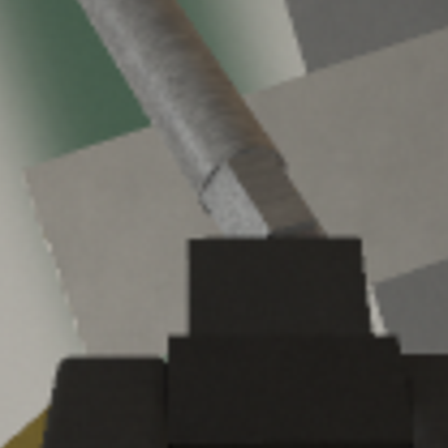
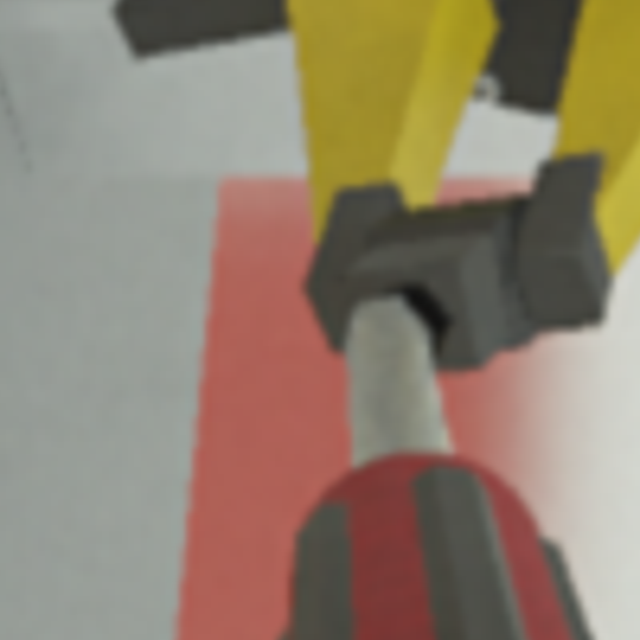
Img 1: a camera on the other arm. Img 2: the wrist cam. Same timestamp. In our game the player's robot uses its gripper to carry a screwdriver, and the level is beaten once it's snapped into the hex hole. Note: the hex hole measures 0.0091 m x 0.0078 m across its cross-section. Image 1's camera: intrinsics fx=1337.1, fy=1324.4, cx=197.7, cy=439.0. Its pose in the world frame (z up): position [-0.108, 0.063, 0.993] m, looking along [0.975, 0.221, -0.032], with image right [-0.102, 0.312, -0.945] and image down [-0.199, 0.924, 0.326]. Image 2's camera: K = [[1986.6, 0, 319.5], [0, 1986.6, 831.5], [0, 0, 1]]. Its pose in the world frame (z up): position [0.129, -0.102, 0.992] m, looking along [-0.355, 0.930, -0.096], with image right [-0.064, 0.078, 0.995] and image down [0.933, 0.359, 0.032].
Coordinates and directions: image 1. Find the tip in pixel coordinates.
[291, 259]
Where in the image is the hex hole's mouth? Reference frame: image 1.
[270, 289]
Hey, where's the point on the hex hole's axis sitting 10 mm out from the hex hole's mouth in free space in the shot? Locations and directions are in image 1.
[264, 208]
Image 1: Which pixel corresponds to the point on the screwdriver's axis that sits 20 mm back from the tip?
[201, 117]
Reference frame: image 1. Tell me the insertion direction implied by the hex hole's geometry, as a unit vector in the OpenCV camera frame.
[0.01, 0.78, -0.63]
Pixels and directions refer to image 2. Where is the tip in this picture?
[384, 333]
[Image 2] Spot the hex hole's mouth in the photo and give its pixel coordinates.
[411, 322]
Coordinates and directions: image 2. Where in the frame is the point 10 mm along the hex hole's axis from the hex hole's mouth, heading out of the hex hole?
[381, 351]
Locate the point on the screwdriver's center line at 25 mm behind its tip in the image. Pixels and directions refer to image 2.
[392, 388]
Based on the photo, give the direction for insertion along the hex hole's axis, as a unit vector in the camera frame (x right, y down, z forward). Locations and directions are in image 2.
[0.36, -0.50, 0.79]
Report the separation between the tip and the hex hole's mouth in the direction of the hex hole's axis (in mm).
3
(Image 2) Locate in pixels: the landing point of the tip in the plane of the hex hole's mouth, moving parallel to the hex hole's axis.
[394, 324]
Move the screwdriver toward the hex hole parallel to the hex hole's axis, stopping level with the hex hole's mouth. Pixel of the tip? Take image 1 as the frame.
[294, 288]
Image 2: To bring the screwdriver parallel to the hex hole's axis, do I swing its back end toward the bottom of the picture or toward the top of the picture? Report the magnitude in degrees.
6 degrees down
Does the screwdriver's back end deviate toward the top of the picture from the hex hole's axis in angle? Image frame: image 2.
Yes
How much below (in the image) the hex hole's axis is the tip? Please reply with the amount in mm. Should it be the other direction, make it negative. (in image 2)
0
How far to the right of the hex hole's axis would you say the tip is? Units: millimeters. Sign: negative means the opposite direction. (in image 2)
-2
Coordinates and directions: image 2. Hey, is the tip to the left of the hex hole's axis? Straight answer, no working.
Yes
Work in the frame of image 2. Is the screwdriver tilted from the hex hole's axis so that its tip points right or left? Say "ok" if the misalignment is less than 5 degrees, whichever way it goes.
Left
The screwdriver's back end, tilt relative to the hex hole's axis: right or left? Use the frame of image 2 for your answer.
Right
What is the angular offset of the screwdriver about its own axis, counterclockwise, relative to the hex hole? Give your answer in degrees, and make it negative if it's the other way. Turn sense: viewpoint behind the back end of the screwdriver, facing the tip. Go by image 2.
1
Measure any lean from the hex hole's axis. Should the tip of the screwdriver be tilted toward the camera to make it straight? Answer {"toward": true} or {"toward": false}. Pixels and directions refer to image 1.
{"toward": true}
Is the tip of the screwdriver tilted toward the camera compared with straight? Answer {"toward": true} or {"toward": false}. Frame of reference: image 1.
{"toward": false}
